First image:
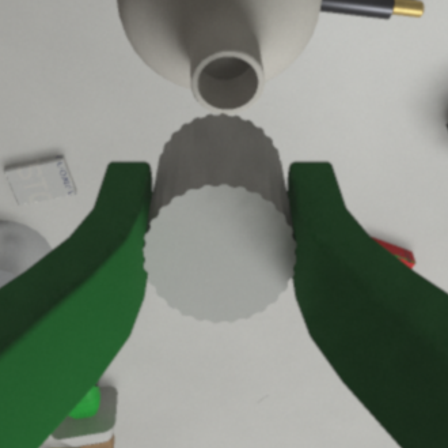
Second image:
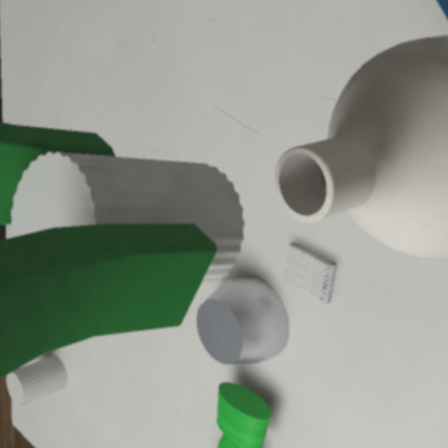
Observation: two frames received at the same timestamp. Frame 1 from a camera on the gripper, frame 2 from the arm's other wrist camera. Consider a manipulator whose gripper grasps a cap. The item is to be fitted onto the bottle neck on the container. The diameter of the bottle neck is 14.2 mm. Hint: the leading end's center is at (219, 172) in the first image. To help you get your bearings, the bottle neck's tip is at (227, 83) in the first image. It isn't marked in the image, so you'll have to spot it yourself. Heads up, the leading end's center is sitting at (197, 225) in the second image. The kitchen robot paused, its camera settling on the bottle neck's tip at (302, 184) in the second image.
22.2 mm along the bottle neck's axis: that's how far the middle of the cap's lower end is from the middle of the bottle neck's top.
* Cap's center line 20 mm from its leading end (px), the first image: (219, 222)
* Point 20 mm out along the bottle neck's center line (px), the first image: (233, 141)
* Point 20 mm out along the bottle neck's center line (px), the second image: (222, 206)
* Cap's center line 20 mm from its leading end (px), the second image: (107, 225)
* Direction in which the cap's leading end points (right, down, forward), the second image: [0.72, 0.00, 0.69]
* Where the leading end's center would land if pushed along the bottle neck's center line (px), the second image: (285, 199)
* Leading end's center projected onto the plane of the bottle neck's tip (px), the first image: (215, 105)

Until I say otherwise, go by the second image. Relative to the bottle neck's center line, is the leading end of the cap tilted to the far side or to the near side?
Far side

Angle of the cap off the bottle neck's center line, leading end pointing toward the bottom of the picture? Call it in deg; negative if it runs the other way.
11

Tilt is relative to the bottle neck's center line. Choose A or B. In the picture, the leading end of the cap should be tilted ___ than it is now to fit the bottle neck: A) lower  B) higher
B

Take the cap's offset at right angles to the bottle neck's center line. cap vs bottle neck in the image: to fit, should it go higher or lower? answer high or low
high

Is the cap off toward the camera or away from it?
away

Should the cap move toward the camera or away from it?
toward

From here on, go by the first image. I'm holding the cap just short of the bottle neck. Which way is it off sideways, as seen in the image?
Left.

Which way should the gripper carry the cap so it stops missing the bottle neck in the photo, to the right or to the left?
It should carry it to the right.
